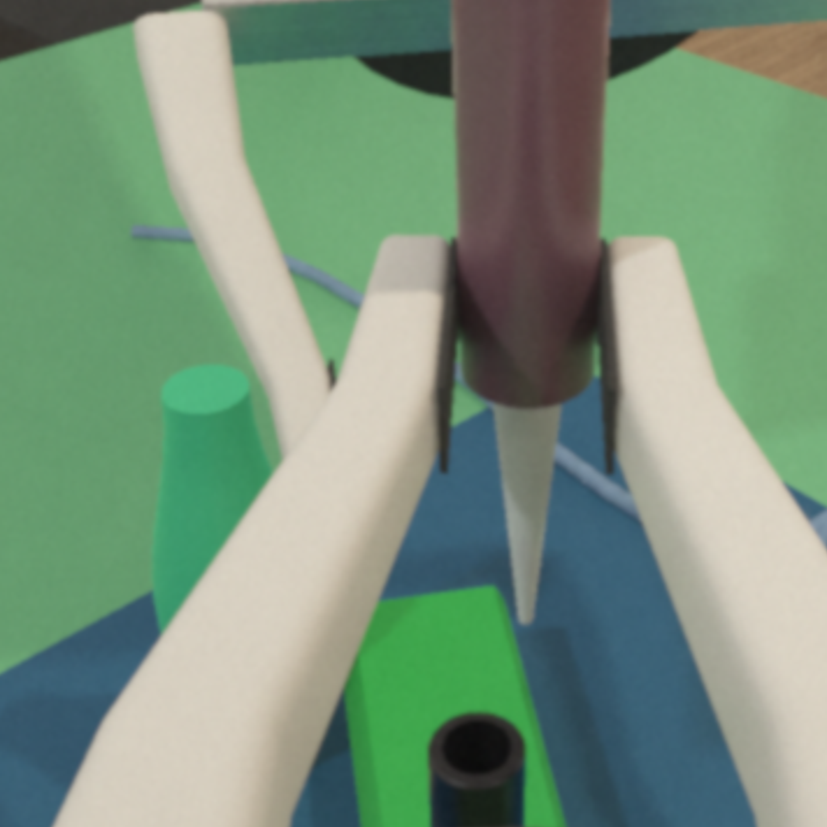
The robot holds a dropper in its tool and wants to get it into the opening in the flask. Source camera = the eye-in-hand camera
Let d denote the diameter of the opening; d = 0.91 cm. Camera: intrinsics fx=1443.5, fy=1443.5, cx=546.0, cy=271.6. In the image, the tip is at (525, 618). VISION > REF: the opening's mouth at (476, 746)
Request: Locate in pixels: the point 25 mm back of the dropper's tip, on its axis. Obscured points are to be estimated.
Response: (526, 463)

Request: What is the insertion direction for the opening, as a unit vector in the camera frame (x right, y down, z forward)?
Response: [-0.02, 0.86, 0.50]

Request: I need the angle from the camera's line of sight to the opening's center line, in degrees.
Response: 42

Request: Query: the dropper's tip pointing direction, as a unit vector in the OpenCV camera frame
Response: [-0.01, 0.84, 0.54]

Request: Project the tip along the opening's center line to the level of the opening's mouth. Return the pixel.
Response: (523, 730)

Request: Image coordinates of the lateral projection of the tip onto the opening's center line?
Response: (476, 634)

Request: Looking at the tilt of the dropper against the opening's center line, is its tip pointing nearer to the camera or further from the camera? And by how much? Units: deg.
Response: 3° further

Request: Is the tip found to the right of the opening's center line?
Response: Yes

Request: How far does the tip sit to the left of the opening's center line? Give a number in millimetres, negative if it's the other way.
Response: -6.1

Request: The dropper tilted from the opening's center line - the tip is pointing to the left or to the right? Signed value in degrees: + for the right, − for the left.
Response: 0

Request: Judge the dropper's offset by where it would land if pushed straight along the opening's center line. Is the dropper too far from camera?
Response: Yes

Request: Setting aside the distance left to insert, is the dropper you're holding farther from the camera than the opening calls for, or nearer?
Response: Farther
